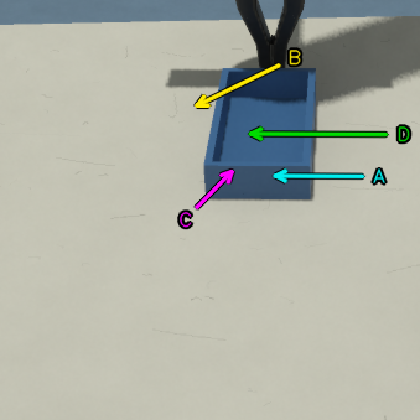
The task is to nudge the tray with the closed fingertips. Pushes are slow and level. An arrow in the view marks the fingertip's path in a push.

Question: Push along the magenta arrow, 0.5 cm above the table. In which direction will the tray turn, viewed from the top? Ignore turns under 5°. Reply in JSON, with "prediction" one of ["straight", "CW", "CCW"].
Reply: {"prediction": "straight"}
